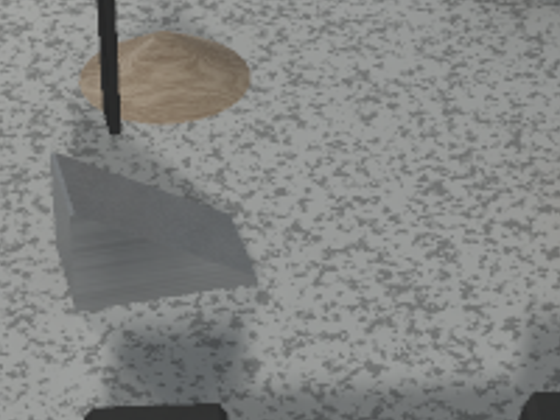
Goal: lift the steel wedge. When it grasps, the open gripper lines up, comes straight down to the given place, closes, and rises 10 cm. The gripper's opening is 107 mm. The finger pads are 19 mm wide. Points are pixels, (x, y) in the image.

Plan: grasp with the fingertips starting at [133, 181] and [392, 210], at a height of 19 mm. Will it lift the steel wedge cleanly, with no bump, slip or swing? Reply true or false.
false
